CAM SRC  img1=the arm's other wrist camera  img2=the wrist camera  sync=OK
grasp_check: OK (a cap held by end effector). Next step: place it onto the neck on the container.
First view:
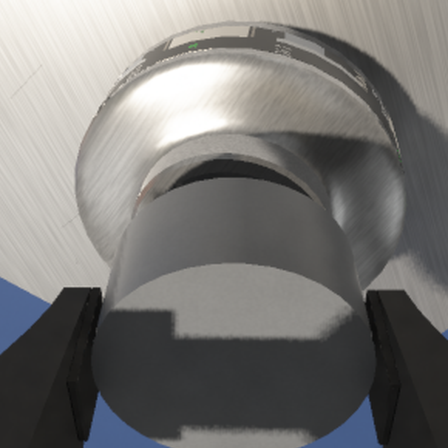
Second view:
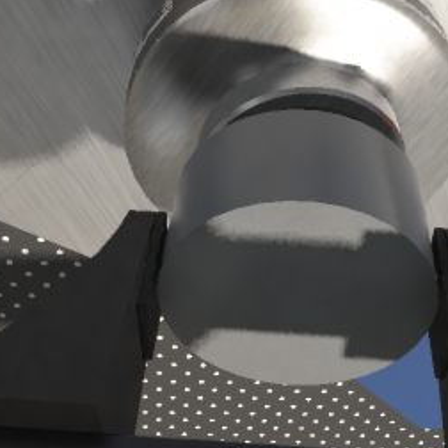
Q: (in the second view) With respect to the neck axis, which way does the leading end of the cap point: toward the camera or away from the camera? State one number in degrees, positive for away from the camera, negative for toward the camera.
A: 1
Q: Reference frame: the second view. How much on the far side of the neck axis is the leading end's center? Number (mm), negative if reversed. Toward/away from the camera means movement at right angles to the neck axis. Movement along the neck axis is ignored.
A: -1.0
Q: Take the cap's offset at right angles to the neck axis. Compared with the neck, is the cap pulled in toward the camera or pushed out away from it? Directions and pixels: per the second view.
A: Pulled in
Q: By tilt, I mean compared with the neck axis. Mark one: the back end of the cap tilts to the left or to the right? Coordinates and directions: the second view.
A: left
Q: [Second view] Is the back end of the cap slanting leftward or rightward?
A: It slants leftward.
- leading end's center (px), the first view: [233, 277]
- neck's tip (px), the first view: [229, 243]
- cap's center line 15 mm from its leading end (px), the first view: [233, 325]
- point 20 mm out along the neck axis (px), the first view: [219, 300]
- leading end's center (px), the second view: [298, 208]
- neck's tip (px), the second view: [302, 176]
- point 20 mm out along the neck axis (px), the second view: [311, 237]
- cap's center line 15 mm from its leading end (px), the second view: [297, 257]
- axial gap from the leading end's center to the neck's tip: 11.6 mm
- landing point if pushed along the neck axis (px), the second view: [293, 174]
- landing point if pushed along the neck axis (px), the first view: [238, 246]
